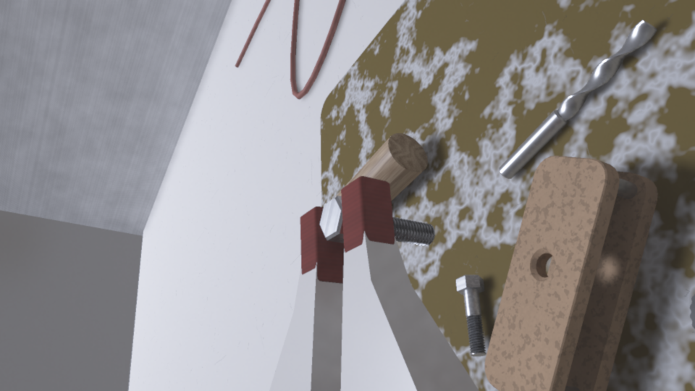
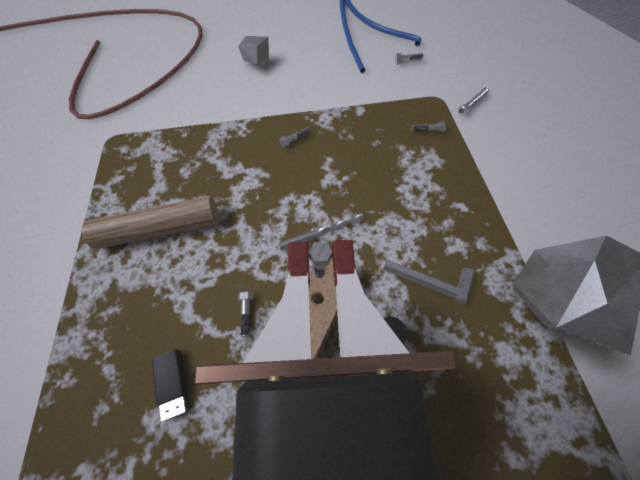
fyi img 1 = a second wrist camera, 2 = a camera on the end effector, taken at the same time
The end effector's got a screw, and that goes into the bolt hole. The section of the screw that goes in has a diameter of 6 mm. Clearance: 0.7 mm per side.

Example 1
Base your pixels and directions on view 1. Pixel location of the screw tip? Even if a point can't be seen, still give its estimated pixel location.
[428, 234]
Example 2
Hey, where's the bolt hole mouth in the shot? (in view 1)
[542, 264]
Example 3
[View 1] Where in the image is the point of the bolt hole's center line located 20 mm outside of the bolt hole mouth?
[492, 252]
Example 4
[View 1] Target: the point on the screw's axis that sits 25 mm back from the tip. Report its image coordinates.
[347, 220]
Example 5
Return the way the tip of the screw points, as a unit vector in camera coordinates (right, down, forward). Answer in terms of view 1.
[0.84, 0.17, 0.52]
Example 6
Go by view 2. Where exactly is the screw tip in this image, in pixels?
[319, 272]
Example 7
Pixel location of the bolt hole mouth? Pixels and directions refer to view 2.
[318, 298]
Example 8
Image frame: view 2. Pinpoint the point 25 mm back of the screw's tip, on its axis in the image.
[320, 255]
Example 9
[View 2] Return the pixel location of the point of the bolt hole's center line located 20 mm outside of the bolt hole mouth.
[316, 288]
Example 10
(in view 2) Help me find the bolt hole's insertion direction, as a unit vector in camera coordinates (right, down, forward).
[0.02, 0.46, 0.89]
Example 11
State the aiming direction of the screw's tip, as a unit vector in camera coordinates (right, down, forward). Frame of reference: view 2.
[-0.04, 0.39, 0.92]
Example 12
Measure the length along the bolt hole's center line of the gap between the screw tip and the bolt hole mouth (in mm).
44.1 mm
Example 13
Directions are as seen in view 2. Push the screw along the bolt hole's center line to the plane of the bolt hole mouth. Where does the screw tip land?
[321, 297]
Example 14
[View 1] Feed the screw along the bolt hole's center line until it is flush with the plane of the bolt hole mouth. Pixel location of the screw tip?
[548, 262]
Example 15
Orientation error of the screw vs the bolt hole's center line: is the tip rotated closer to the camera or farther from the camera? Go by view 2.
farther
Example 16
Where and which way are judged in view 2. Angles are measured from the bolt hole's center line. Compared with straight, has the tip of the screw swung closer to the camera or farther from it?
farther
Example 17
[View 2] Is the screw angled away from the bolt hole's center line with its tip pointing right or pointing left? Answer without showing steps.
left
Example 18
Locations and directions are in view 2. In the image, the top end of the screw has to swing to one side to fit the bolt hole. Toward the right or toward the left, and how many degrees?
Toward the left, 3°
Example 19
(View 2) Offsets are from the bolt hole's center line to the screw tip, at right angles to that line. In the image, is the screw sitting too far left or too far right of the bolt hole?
Right
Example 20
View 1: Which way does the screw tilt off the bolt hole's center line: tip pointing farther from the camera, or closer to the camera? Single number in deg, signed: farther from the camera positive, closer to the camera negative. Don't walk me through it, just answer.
5
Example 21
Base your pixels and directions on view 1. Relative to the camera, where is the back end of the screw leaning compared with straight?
Toward the camera
